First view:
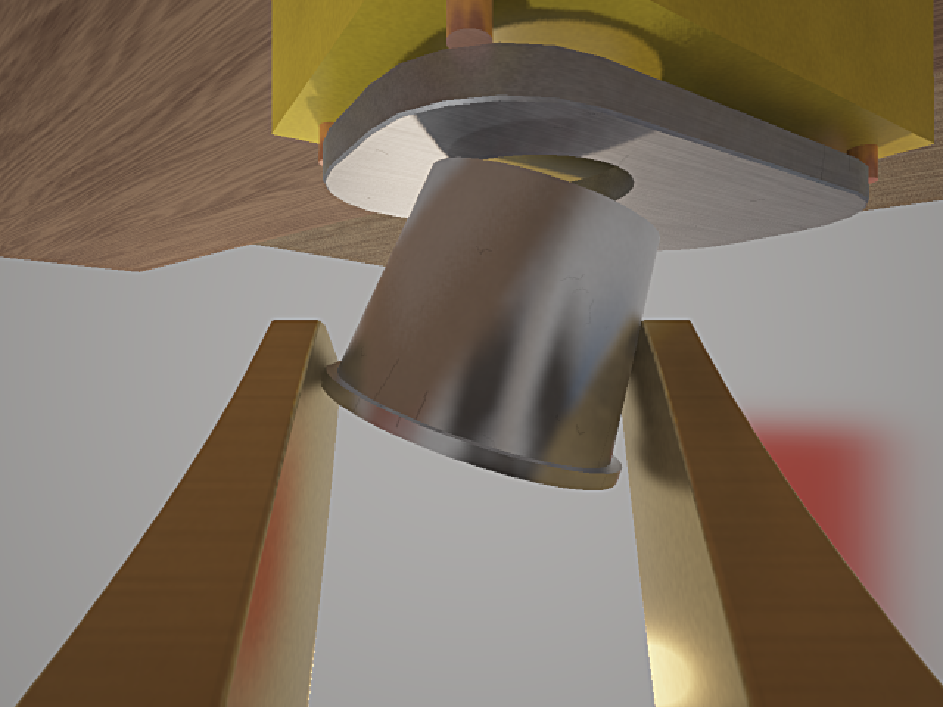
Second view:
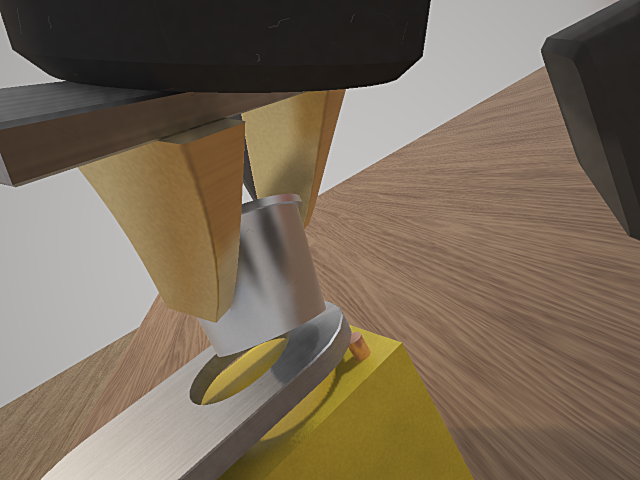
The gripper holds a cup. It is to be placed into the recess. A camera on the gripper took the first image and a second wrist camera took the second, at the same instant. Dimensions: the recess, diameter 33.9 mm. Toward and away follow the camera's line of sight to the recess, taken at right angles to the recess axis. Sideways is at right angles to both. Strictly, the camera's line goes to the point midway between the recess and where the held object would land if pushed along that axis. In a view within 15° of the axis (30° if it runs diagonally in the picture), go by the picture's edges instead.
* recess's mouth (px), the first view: (528, 191)
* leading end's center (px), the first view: (543, 206)
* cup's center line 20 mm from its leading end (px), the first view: (495, 348)
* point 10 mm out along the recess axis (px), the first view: (528, 251)
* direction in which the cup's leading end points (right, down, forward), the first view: [0.32, -0.95, -0.07]
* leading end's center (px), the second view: (273, 330)
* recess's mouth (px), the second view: (240, 360)
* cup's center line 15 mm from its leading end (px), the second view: (252, 278)
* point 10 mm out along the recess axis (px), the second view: (222, 334)
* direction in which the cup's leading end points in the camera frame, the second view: [0.39, 0.92, -0.06]
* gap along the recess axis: 0.008 m
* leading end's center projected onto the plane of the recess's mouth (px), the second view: (286, 352)
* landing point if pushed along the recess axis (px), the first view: (543, 150)
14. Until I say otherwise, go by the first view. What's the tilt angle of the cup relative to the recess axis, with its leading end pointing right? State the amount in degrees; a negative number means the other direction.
19
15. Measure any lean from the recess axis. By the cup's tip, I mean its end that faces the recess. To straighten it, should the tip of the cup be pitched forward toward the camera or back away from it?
The tip should be pitched back away from the camera.
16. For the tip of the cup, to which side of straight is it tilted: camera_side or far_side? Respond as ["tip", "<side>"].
["tip", "camera_side"]
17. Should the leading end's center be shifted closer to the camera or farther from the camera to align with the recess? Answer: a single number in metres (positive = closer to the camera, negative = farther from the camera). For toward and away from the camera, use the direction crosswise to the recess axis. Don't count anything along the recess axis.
-0.018
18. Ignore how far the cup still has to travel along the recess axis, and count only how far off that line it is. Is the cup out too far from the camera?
No
